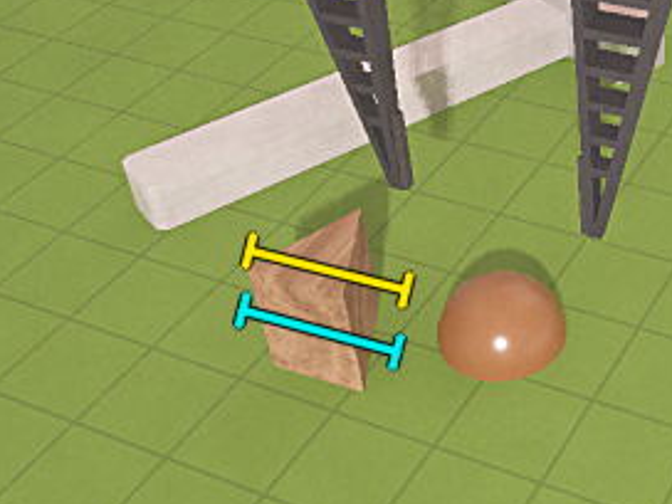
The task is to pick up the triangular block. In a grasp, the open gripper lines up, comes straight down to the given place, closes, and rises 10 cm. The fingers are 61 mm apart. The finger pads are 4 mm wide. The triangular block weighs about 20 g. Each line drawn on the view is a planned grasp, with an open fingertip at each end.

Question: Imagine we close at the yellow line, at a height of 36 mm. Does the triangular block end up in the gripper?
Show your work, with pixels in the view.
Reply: Open fingertips: [249, 250] and [405, 290]
Way in: clear.
The fingers overlap it by 9 mm from their tips.
Width at the pads: 23 mm
Once gripped, the pads press on it about 25° from head-on.
Weight: about 20 g
Center of mass: [329, 305], 3 mm horizontally from the middle of where it's gripped
The pads can hold that.
Answer: Yes.
